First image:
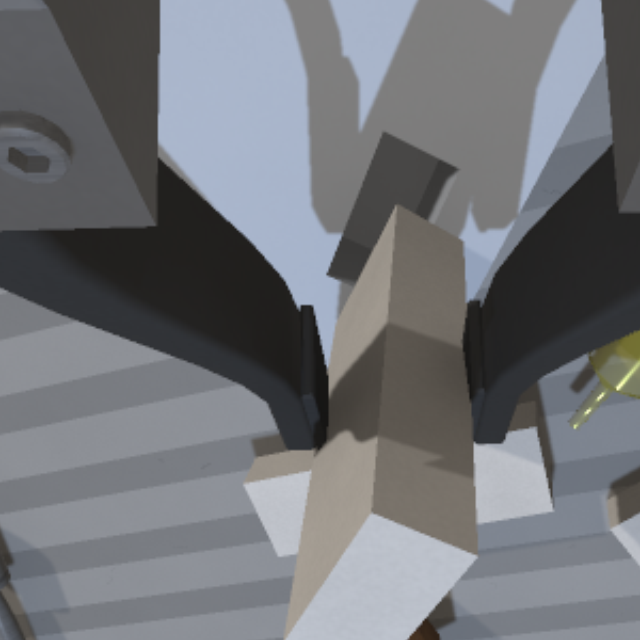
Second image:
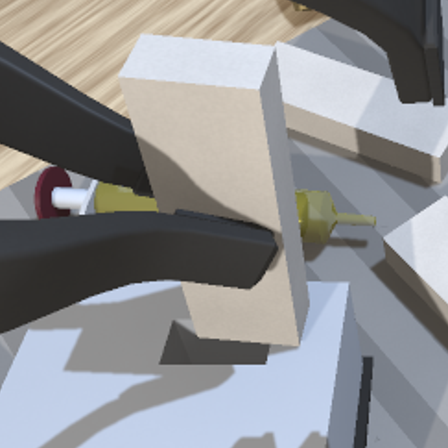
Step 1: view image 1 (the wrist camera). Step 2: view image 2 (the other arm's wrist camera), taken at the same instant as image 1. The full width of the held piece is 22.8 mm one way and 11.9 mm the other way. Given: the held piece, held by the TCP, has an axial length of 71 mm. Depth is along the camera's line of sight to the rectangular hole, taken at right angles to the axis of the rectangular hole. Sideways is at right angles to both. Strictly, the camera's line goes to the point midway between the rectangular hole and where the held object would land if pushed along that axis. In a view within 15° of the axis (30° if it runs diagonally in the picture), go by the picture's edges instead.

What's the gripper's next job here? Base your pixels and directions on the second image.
Swing the held piece's back end 3 degrees left and 3 degrees to the far side, pivoting on its tip. Roll it 3 degrees counterclockwise, as seen from its back end. Shift the held piece 9 mm left and 1 mm to the near side. Then slide it straight in.
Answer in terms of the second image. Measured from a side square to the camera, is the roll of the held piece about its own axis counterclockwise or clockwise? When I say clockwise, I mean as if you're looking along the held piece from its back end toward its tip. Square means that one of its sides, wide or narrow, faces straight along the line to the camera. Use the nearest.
clockwise
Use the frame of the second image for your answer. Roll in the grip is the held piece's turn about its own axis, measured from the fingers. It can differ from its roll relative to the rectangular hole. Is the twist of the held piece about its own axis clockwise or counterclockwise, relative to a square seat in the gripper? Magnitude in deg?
clockwise, 29 degrees
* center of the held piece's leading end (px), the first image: (397, 284)
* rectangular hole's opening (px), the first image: (390, 224)
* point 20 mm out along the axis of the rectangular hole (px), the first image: (392, 278)
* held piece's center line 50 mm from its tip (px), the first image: (383, 478)
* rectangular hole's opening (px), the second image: (218, 341)
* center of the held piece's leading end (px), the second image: (254, 320)
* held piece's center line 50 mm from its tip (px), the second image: (219, 154)
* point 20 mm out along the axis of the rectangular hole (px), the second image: (197, 282)
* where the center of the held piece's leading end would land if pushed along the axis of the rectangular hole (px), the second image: (256, 325)
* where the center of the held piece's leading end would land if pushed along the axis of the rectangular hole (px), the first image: (396, 279)
